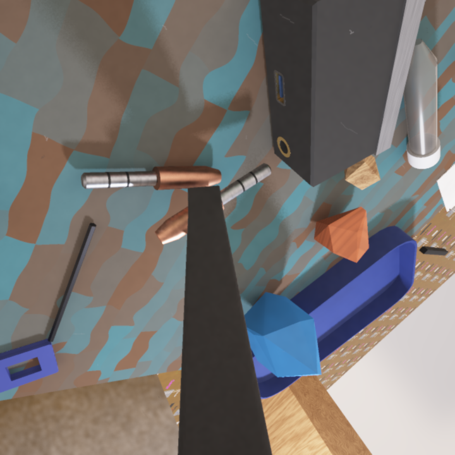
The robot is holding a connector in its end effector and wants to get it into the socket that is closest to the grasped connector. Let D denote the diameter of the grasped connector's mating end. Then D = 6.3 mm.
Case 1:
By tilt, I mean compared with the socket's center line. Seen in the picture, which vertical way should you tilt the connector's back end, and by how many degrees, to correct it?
Up, 4.2°
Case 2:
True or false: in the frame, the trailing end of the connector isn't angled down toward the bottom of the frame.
False
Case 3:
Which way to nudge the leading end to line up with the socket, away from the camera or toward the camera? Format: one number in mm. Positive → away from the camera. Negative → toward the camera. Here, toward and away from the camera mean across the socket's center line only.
-0.9
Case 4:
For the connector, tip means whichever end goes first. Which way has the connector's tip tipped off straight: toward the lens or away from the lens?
Away from the lens, by 4.1°.
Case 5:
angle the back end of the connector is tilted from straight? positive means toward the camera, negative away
+4.1°
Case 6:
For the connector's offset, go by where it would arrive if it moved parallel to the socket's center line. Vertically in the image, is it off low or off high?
Low
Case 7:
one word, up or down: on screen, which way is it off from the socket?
down
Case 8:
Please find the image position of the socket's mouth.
(283, 147)
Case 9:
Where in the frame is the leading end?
(268, 168)
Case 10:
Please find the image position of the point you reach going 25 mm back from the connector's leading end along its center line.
(226, 194)
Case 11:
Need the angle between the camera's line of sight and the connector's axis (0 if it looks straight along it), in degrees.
65.1°
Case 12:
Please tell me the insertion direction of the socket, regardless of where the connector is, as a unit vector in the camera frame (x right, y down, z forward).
[0.86, -0.48, 0.18]
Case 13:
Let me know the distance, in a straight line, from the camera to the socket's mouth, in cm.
17.2 cm
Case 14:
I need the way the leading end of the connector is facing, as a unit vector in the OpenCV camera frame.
[0.81, -0.54, 0.24]
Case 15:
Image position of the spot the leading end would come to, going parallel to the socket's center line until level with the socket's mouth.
(287, 157)
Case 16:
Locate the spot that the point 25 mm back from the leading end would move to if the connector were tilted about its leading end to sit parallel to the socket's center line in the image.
(223, 191)
